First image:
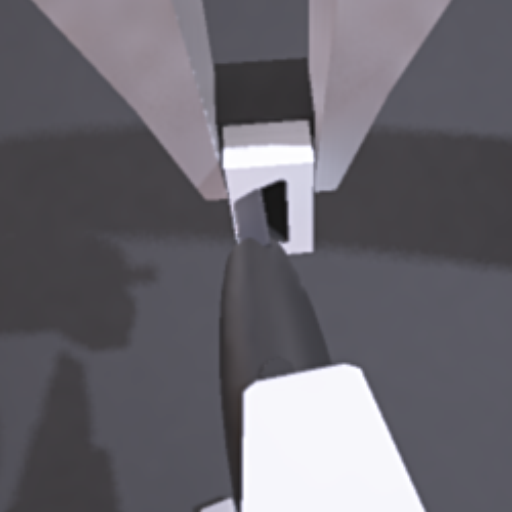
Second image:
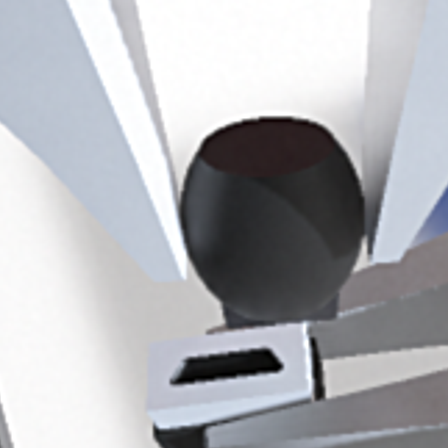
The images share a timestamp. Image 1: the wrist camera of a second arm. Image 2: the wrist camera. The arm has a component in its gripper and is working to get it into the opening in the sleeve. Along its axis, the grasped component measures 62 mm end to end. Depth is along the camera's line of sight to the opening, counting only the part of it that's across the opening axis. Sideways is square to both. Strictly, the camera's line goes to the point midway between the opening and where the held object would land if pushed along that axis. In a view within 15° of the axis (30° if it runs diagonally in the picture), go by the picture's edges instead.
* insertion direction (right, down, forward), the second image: [0.11, 0.58, 0.81]
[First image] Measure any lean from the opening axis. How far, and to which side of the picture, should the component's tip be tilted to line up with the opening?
5° to the right
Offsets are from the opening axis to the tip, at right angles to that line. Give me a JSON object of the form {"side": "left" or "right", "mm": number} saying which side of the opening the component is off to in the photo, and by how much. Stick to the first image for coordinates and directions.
{"side": "left", "mm": 4.4}
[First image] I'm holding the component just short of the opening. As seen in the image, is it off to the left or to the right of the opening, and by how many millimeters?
To the left, 4.4 mm
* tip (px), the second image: (281, 314)
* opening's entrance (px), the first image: (273, 214)
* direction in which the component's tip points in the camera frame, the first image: [-0.19, -0.72, 0.67]
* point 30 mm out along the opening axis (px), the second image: (194, 297)
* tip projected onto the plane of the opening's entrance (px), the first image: (248, 176)
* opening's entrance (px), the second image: (226, 365)
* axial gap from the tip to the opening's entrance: 11.8 mm
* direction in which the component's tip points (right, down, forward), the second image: [-0.01, 0.51, 0.86]
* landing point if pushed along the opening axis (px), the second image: (290, 340)
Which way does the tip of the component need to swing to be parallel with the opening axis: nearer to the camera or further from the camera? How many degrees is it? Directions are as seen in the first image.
nearer, 7°
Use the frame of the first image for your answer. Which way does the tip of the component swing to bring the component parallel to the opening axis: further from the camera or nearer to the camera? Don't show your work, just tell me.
nearer
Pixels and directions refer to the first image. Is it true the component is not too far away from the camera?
Yes
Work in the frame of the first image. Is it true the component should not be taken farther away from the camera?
No
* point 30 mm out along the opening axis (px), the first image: (284, 354)
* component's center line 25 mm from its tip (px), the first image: (273, 357)
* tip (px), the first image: (251, 230)
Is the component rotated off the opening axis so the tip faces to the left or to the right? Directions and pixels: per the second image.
left
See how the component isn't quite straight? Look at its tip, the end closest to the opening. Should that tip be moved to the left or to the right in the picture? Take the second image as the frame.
Right
